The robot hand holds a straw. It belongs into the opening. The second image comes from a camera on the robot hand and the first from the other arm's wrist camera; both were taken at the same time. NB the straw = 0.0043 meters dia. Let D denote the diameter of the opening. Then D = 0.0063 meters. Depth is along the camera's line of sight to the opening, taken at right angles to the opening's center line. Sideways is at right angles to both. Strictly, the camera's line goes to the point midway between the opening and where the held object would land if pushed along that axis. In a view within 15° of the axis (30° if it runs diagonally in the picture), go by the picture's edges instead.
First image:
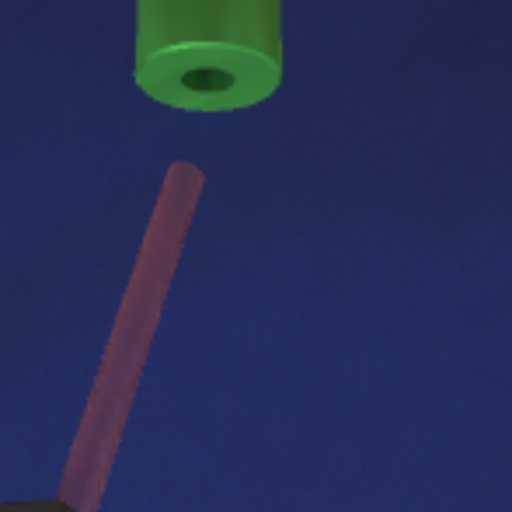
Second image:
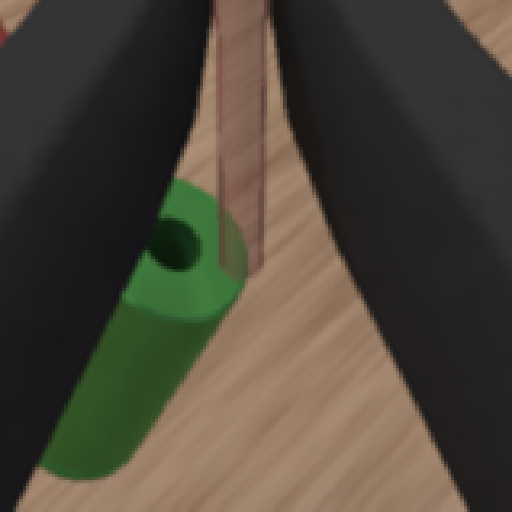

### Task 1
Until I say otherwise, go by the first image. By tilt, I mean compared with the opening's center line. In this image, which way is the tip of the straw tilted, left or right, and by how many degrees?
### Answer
Right, 14 degrees
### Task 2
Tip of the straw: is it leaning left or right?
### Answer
Right.
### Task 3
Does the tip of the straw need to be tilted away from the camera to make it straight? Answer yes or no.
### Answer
no
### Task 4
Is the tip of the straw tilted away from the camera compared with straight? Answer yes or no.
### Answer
yes
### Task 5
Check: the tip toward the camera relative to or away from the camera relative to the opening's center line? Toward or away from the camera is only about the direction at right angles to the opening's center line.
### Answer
away
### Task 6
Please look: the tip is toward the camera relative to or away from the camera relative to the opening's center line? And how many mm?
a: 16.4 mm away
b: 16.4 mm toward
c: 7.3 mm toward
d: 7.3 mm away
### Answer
d
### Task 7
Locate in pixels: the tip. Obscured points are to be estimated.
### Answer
(186, 173)
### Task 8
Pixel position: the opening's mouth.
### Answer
(208, 80)
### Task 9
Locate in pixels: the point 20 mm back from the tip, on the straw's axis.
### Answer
(139, 313)
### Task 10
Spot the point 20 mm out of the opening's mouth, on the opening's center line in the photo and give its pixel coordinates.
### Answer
(206, 244)
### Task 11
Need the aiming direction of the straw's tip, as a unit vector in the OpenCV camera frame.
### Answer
[0.21, -0.78, 0.59]
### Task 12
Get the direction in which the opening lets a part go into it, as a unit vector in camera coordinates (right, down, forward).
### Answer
[-0.02, -0.94, 0.34]
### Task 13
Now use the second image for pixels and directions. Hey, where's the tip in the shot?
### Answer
(241, 260)
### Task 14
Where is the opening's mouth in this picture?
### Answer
(173, 243)
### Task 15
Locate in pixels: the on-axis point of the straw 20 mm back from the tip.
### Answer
(241, 125)
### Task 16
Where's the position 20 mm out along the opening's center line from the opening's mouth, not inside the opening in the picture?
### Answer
(244, 123)
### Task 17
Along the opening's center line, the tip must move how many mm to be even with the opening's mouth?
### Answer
8.6 mm
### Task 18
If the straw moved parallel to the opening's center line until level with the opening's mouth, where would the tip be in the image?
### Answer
(209, 309)
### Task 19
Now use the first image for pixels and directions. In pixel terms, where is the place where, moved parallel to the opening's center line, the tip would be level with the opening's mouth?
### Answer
(187, 107)
